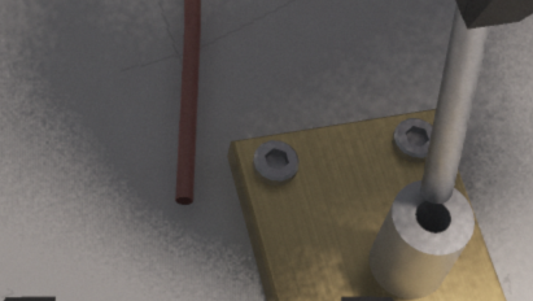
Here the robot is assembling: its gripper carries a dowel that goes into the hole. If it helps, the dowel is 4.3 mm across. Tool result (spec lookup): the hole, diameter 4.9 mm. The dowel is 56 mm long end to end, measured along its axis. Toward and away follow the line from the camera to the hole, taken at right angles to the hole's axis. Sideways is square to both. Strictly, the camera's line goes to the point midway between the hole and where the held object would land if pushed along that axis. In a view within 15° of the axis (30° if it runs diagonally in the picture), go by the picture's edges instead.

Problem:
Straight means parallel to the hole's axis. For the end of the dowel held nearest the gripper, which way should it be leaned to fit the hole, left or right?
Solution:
right
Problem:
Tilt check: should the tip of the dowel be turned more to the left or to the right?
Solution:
left
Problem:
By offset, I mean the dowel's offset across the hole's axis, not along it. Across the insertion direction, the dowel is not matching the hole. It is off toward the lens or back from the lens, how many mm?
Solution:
Back from the lens, 2.8 mm.
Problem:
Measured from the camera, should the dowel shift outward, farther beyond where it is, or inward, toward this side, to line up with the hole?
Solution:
Inward
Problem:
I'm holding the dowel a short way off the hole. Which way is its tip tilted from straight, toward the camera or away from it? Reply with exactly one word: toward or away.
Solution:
toward
